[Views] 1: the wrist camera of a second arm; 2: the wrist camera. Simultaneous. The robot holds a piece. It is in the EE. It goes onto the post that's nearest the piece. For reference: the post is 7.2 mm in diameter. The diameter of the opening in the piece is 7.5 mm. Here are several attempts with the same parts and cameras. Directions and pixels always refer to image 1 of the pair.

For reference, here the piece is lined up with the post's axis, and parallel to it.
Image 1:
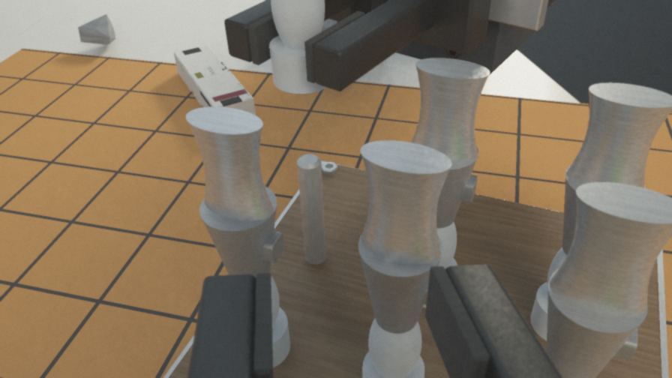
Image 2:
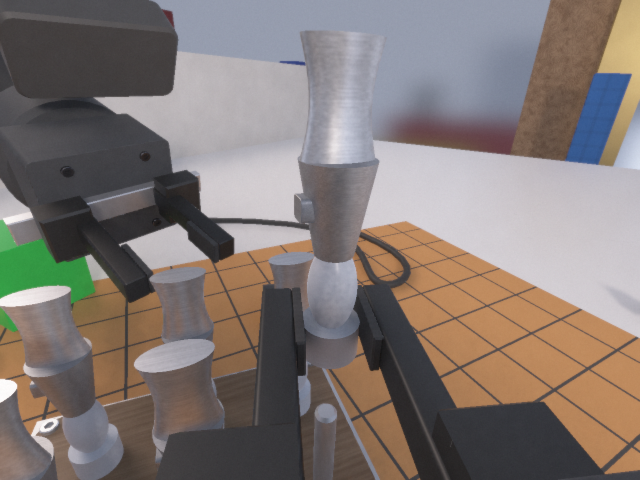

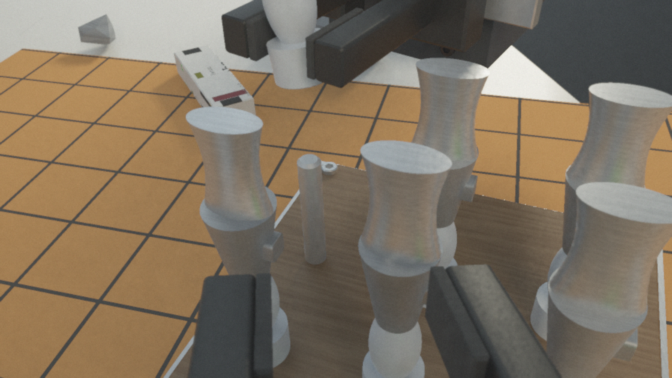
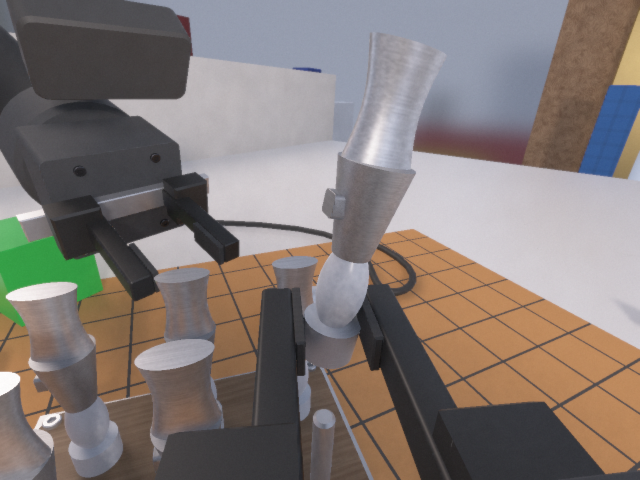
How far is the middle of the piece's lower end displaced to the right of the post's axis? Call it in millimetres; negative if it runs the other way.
0.6
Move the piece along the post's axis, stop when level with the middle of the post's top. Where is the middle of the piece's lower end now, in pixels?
(310, 161)
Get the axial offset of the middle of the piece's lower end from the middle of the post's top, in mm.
27.4 mm
